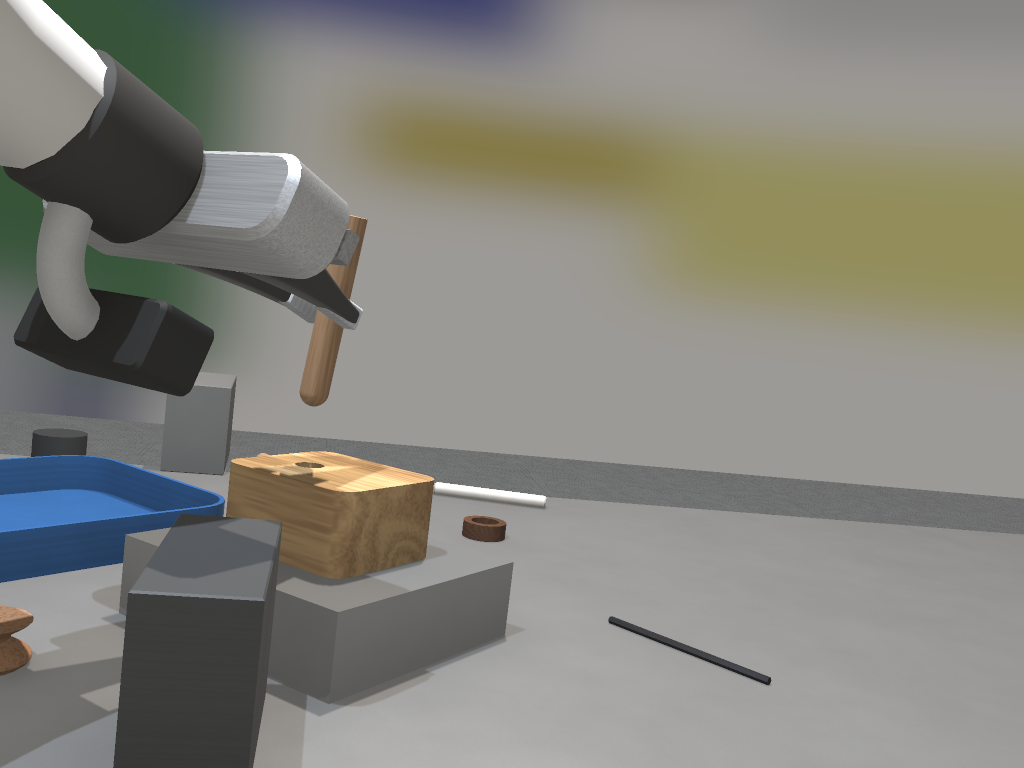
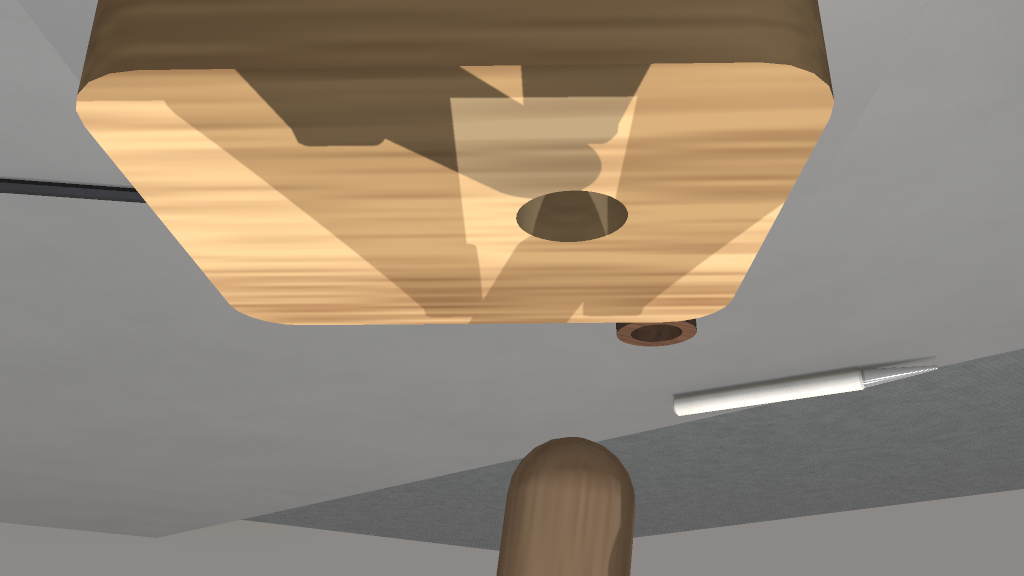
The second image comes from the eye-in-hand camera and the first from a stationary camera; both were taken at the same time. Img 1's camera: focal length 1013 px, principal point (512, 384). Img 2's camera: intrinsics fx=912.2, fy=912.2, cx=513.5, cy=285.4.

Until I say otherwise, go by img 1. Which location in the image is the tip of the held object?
(311, 405)
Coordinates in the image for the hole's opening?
(309, 465)
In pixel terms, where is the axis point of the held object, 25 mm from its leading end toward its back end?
(324, 347)
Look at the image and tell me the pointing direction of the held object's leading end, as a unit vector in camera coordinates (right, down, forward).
[-0.24, 0.96, 0.14]
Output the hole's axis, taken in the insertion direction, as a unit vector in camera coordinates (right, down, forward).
[-0.12, 0.99, 0.09]
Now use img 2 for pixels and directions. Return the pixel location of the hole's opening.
(571, 217)
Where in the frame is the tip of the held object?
(577, 439)
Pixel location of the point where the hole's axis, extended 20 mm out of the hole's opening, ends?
(577, 394)
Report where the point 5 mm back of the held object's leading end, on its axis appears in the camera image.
(571, 492)
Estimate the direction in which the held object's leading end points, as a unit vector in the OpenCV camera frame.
[0.13, -0.92, 0.36]
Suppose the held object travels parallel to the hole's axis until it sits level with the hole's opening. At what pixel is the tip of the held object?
(570, 205)
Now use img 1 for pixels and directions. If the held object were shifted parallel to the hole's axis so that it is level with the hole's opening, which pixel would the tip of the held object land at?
(305, 465)
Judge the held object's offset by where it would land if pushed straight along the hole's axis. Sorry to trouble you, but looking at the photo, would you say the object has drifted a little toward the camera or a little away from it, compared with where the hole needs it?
toward
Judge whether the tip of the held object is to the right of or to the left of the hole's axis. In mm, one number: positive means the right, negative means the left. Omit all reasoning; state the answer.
-1.8
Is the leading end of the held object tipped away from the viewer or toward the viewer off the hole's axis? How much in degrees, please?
4° away
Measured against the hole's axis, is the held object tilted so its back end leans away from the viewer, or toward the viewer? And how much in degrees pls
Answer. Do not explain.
4° toward
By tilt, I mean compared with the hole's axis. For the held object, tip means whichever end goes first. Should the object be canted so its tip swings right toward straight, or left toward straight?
Right
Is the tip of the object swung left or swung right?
It's swung left.
